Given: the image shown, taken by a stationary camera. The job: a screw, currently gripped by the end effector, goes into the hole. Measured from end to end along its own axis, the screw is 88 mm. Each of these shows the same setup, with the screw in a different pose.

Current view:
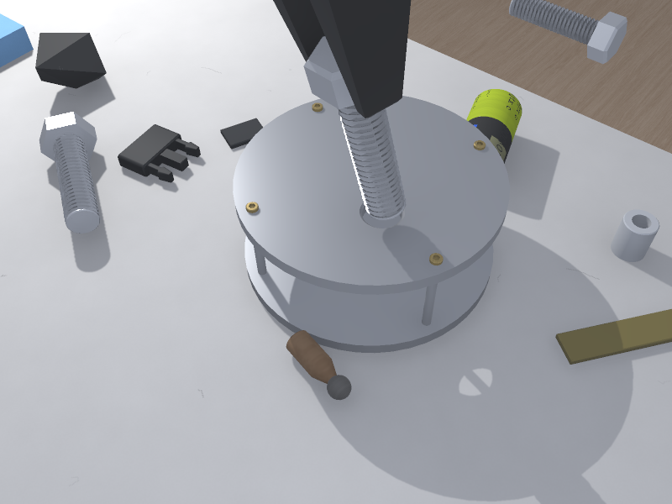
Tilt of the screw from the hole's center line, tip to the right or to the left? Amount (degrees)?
Right, 12°

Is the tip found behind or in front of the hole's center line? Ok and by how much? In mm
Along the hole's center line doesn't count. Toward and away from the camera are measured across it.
In front, 6.3 mm

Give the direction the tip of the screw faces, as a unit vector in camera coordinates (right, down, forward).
[0.23, 0.64, 0.73]

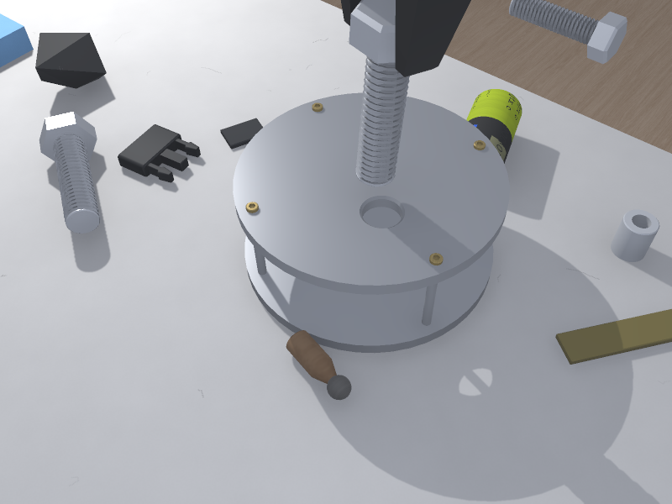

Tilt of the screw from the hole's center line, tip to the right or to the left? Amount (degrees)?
Left, 3°

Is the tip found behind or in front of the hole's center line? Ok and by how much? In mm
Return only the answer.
Behind, 12.3 mm

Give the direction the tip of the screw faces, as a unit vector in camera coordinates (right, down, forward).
[-0.05, 0.67, 0.74]

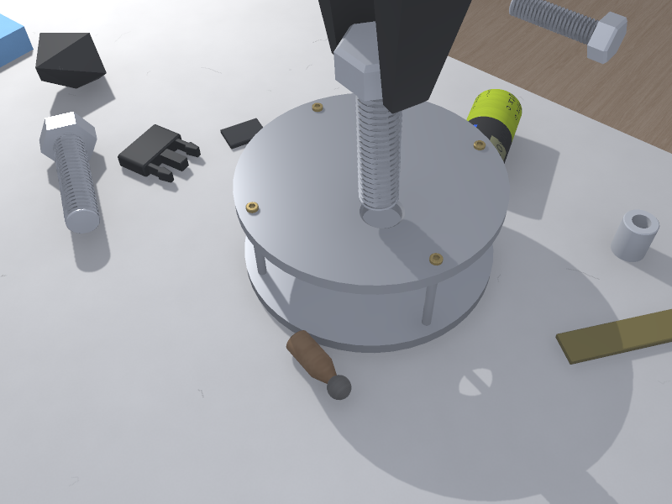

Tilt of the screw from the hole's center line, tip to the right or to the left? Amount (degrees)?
Right, 2°

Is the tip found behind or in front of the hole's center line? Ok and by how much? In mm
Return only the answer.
In front, 0.8 mm

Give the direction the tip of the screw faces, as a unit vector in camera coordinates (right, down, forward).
[0.05, 0.62, 0.78]

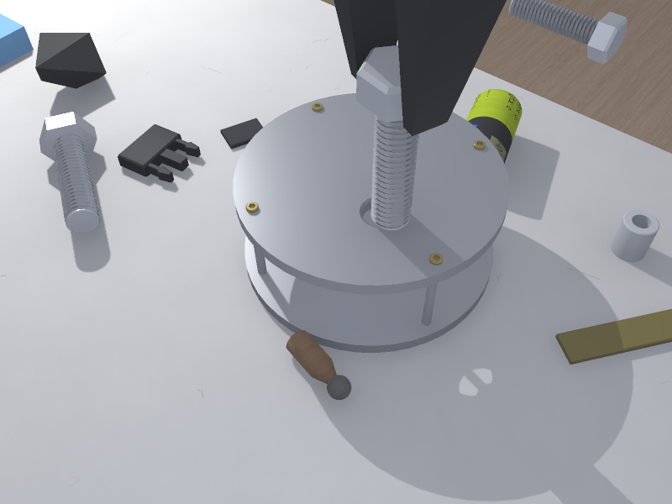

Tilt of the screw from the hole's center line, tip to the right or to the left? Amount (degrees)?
0°

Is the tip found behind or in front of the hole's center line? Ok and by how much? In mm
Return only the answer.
In front, 3.9 mm

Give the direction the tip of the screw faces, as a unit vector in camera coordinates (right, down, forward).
[0.01, 0.65, 0.76]

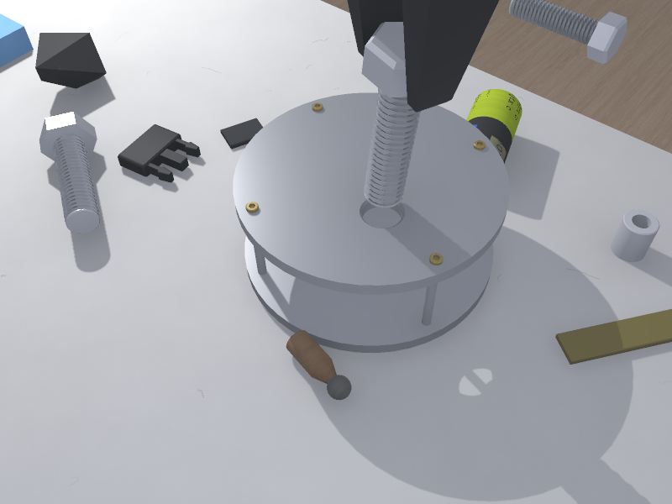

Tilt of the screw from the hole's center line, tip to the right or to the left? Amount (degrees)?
Left, 5°

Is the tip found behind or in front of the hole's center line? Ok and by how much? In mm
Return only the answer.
Behind, 5.4 mm

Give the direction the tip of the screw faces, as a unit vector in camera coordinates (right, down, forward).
[-0.07, 0.62, 0.78]

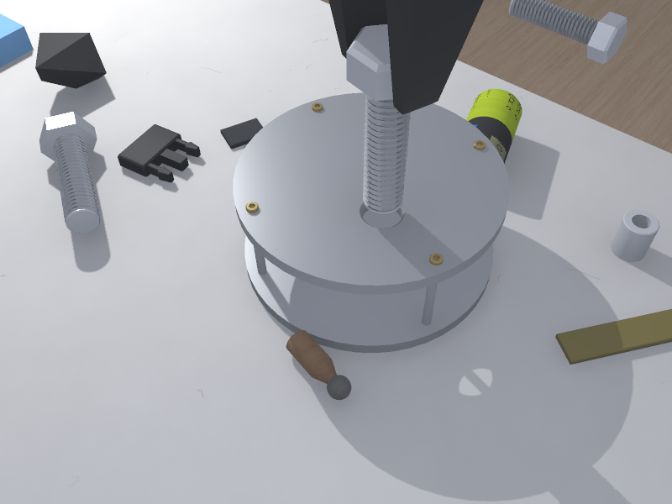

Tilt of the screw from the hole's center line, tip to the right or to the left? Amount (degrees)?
0°

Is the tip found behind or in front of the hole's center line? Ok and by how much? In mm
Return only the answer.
0.0 mm

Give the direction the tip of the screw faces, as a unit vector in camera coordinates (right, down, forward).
[0.01, 0.65, 0.76]

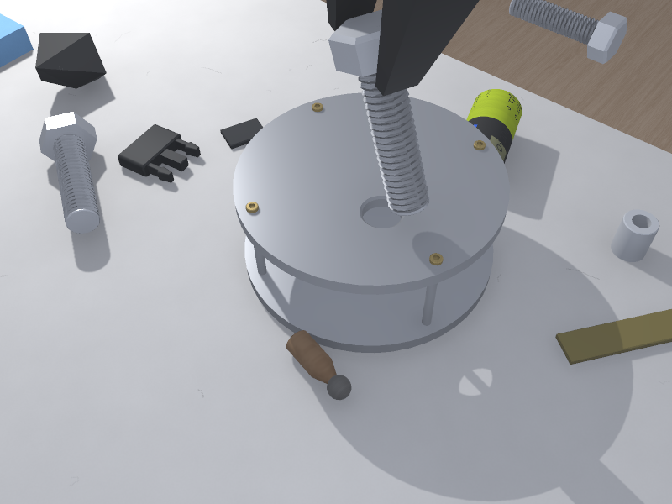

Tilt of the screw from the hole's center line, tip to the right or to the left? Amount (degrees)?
Right, 15°

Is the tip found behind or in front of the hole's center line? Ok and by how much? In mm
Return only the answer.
In front, 7.4 mm

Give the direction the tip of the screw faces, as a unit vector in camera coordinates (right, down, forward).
[0.24, 0.79, 0.56]

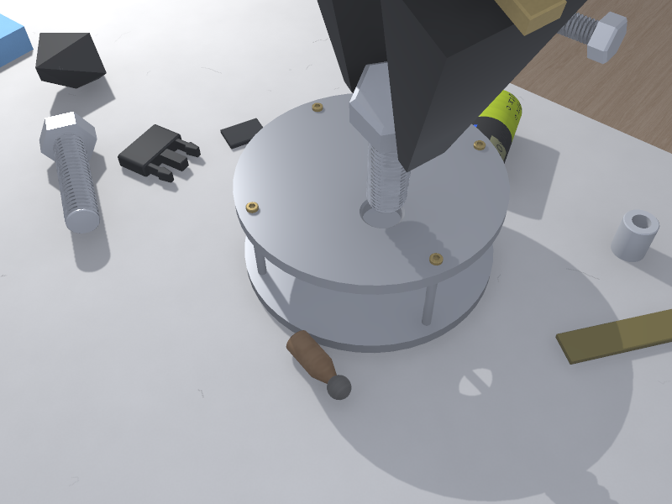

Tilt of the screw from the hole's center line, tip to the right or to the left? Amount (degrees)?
Left, 1°

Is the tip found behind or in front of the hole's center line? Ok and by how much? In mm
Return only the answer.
Behind, 1.0 mm

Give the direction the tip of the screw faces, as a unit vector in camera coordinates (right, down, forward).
[0.02, 0.35, 0.94]
